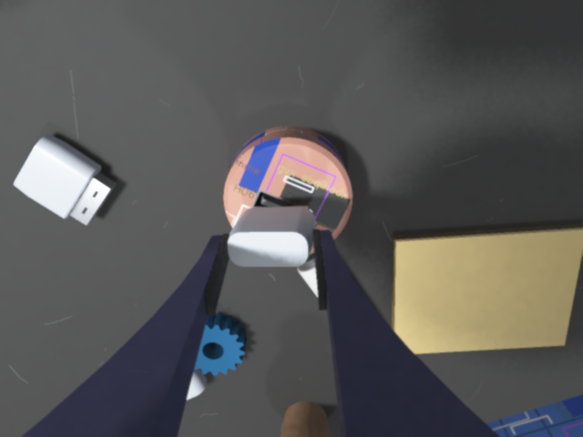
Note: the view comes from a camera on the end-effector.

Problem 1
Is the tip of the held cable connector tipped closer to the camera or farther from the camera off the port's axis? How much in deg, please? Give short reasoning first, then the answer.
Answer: If it were straight, the held cable connector would be seen about 23° from end-on
It's seen about 21° from end-on
Its back end leans 23 - 21 = 2° closer to the camera, so its tip points farther from the camera
Answer: Farther, 2°
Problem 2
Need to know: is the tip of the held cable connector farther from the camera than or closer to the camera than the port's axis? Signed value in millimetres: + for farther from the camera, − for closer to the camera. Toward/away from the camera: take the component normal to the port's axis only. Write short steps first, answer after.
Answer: Tip at [281, 215], port at [281, 210]
Gap along the axis ≈ 4.9 mm
Pushed straight in, it lands at [281, 210]
Its miss has a component of 0.2 px closer to the camera
Scale that way ≈ 2.58 px/mm
Offset = 0.2 / 2.58 = 0.1 mm
Answer: -0.1
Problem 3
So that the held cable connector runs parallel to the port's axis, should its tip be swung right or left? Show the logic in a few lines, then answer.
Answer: Tip at [281, 215]
20 mm back along its center line: [272, 237]
If it were straight, that would be at [279, 240]
The difference has a component of 7.5 px left
At about 3.24 px/mm, that's 7.5 / 3.24 = 2.3 mm
Its back end leans asin(2.3 / 20) = 7° that way, so its tip points right
Answer: Left
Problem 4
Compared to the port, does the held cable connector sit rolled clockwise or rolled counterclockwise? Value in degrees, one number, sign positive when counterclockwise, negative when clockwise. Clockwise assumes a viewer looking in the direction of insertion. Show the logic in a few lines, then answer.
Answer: Across its tip, its midline runs from [254, 215] to [308, 215]
Matched to the port, that would run from [256, 203] to [306, 227]
So it's rolled about 27° counterclockwise
Answer: 27
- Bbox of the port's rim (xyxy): [252, 191, 311, 228]
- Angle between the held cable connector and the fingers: 7°
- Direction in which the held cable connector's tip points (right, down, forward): [0.12, -0.35, 0.93]
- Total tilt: 7°
